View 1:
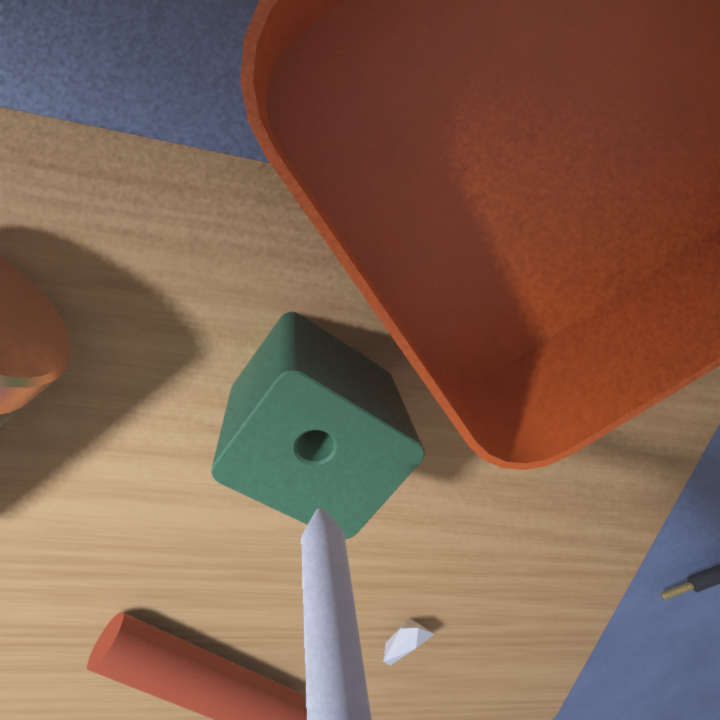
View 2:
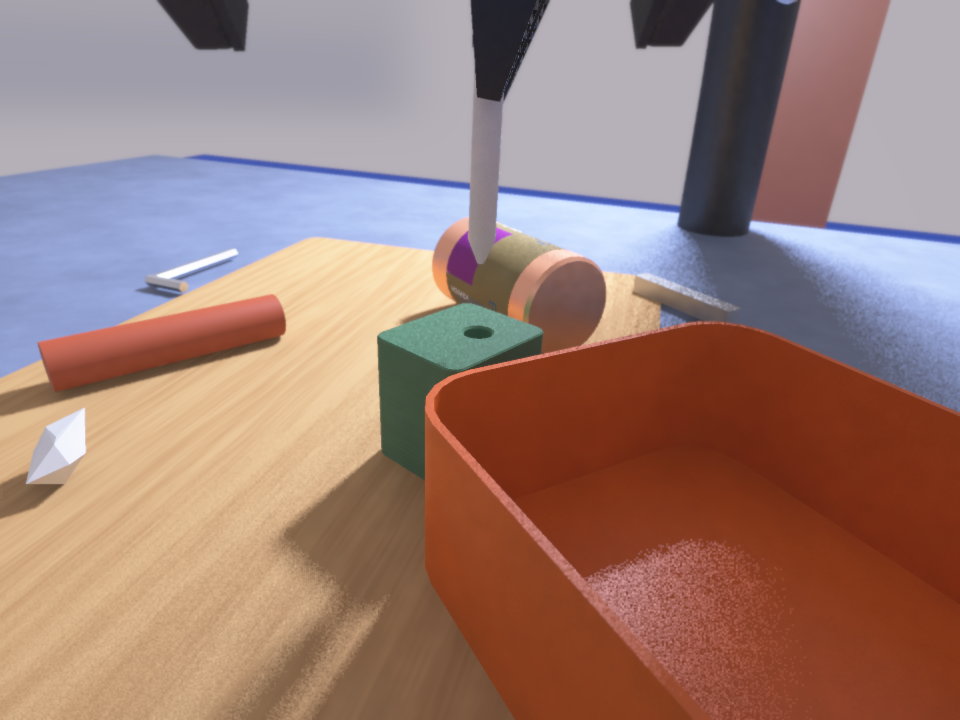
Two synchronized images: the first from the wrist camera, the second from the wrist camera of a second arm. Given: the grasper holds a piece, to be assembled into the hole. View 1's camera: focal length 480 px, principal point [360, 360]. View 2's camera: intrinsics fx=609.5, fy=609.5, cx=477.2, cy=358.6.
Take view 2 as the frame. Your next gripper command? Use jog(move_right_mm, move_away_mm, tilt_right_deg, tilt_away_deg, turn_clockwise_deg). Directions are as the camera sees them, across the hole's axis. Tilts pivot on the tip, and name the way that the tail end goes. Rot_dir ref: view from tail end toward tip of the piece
jog(0.0, 0.0, 0, 0, 0)
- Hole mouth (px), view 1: [315, 447]
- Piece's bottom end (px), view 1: [320, 511]
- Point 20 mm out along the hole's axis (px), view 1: [318, 491]
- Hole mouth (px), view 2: [477, 332]
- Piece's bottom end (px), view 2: [480, 262]
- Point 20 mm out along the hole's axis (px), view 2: [479, 282]
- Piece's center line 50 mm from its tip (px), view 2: [487, 117]
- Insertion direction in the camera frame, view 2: [-0.04, 0.90, 0.44]
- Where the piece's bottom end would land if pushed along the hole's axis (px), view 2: [477, 332]
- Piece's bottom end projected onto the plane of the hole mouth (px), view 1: [315, 447]
